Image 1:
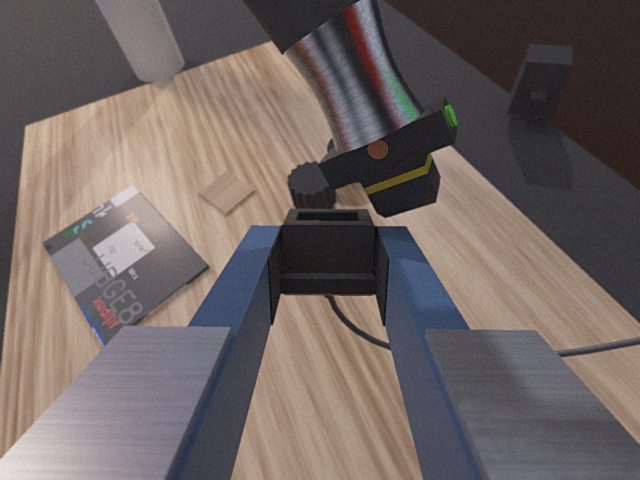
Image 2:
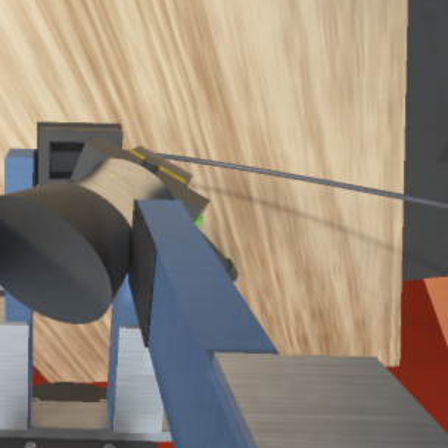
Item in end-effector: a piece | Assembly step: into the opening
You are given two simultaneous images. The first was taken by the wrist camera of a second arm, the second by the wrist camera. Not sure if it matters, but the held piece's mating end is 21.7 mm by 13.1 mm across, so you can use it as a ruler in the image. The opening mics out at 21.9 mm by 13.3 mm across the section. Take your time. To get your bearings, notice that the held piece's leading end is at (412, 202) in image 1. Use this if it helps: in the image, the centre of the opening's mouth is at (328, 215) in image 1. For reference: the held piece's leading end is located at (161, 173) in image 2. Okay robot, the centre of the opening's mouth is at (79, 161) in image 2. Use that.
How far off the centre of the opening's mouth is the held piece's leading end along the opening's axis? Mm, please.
5.5 mm
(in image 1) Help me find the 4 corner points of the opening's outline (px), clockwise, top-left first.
(299, 211), (357, 211), (360, 220), (296, 220)
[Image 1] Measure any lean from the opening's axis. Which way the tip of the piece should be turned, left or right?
It should be turned to the left.
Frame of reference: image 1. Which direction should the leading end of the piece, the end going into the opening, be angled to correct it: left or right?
left
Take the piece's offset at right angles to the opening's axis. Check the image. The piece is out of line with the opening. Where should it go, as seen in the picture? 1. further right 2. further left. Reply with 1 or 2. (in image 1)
2
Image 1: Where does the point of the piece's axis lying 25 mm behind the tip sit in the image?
(381, 139)
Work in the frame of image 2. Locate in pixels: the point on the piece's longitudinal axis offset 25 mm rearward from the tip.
(135, 191)
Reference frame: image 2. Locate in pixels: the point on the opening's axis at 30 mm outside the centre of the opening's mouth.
(83, 174)
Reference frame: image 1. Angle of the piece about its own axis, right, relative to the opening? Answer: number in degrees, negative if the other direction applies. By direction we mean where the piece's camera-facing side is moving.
-23
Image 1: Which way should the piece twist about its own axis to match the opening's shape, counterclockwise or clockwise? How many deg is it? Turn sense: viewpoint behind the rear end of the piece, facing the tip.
23° counterclockwise
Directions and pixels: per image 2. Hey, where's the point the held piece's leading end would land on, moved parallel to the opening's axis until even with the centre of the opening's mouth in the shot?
(158, 171)
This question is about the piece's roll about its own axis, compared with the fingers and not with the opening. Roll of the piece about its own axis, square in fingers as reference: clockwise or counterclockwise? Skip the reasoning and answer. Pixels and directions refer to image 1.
clockwise
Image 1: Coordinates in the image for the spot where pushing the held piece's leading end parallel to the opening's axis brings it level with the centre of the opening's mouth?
(411, 218)
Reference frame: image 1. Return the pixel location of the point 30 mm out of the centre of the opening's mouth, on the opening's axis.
(328, 129)
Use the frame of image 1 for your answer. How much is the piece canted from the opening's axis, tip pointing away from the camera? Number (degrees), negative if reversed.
11
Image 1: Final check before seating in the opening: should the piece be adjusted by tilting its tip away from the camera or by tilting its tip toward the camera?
It should be adjusted by tilting its tip 11° toward the camera.
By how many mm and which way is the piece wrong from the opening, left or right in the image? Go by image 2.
29.2 mm right
